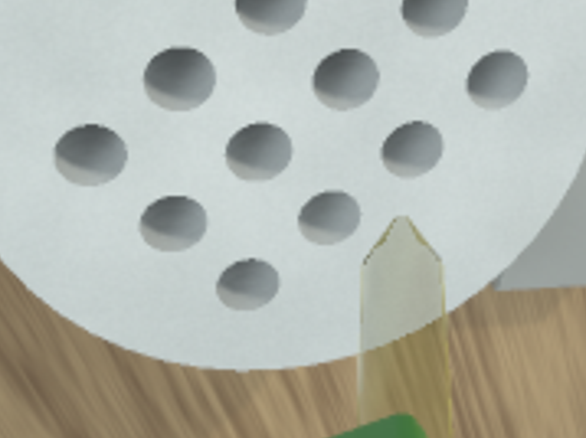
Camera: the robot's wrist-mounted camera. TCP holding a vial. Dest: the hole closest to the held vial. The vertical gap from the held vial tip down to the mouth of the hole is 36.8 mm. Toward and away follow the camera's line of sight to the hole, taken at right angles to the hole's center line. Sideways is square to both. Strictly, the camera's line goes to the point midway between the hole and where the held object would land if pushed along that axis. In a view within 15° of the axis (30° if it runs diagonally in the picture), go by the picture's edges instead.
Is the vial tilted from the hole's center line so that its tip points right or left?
Right

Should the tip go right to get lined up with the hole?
Yes

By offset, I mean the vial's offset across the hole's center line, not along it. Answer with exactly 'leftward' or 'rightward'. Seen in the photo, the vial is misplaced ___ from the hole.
leftward
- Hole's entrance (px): (346, 80)
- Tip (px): (401, 222)
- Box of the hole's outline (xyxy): [312, 49, 379, 110]
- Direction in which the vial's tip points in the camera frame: [-0.03, -0.61, 0.79]
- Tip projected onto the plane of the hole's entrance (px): (332, 85)
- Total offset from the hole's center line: 2.1 mm
